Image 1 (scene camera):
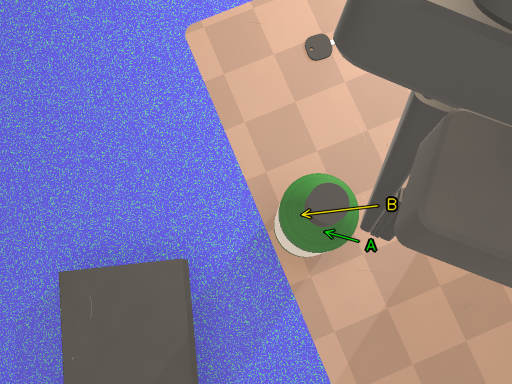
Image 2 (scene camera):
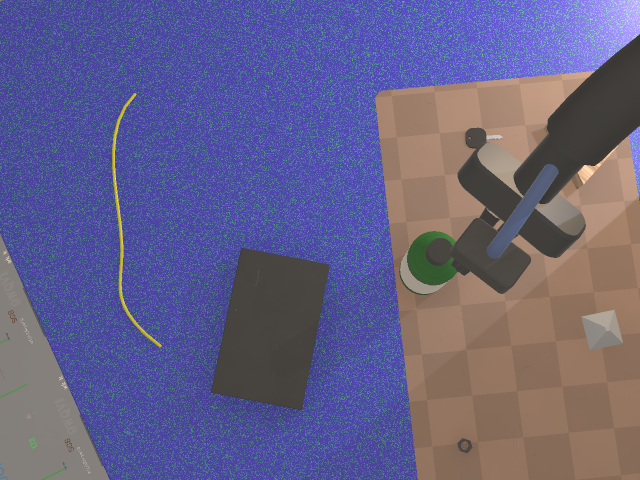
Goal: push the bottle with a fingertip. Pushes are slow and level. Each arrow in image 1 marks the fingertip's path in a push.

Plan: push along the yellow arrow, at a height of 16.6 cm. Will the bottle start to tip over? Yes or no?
Yes
